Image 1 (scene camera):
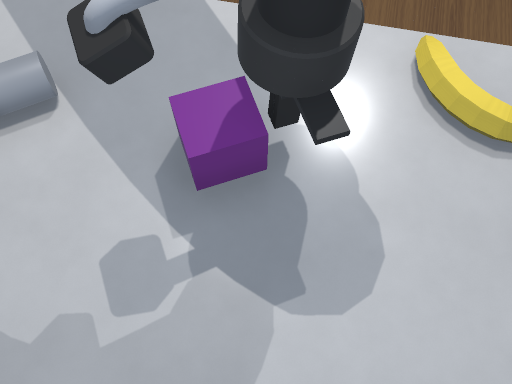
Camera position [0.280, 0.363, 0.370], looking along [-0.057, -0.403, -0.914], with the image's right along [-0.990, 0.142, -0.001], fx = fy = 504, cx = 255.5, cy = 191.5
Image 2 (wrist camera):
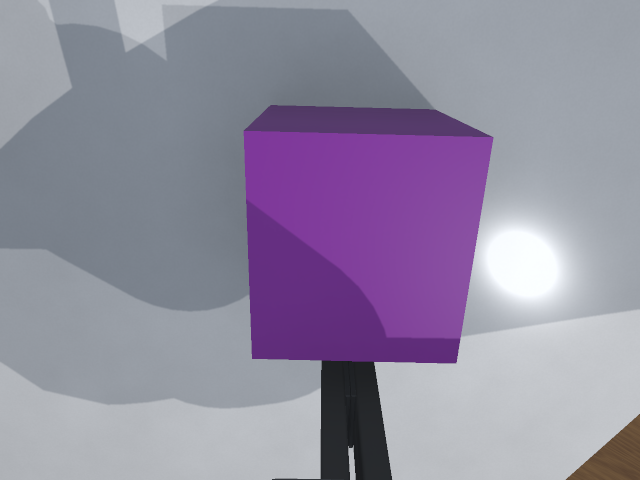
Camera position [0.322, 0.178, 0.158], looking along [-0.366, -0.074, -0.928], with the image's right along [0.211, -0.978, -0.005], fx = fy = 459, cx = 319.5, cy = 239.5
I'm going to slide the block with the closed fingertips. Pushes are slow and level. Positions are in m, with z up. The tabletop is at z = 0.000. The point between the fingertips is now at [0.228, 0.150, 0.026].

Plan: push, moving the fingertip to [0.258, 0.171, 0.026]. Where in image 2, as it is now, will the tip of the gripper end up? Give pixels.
[303, 271]

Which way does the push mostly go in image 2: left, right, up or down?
up

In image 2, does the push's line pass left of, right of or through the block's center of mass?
Left of it

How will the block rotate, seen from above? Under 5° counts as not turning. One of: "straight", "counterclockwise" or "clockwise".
clockwise
